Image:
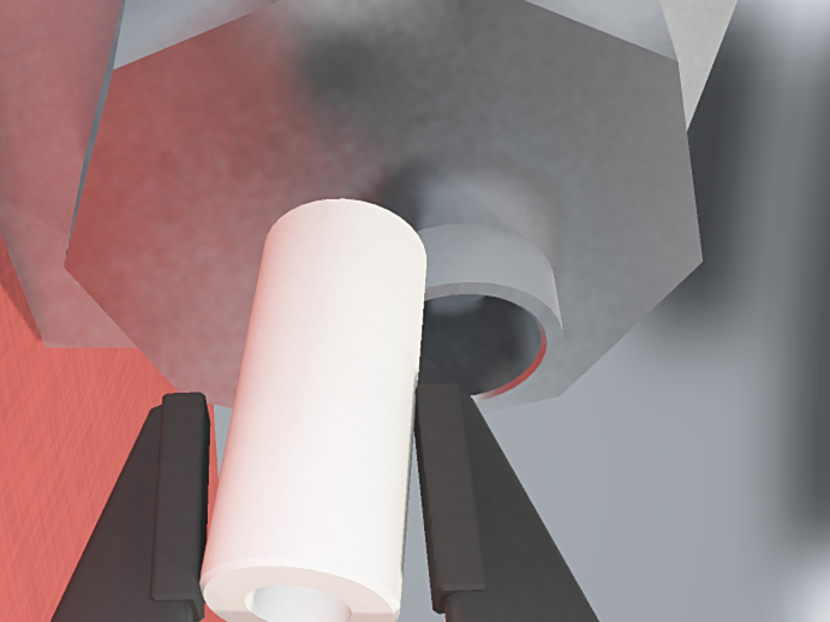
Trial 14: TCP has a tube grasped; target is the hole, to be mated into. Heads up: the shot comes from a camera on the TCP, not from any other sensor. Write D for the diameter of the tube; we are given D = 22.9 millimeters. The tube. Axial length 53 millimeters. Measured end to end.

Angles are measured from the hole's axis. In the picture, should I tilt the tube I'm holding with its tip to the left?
Yes
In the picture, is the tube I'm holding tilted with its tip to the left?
No
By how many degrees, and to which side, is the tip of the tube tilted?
6° to the right
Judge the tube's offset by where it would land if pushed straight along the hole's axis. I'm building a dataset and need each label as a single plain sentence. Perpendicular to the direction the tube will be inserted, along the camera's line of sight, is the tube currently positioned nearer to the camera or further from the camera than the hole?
It is positioned nearer to the camera.
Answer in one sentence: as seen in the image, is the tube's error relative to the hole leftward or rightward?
Its error is leftward.
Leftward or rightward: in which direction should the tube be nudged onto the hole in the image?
Rightward
